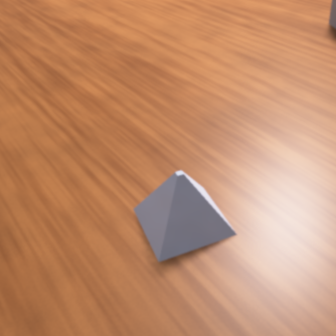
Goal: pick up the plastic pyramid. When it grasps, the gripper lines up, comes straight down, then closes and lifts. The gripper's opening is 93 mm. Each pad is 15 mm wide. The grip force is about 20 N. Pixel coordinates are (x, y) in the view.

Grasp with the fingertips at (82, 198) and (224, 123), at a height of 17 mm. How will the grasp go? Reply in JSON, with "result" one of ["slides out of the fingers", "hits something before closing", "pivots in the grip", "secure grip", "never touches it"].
{"result": "never touches it"}
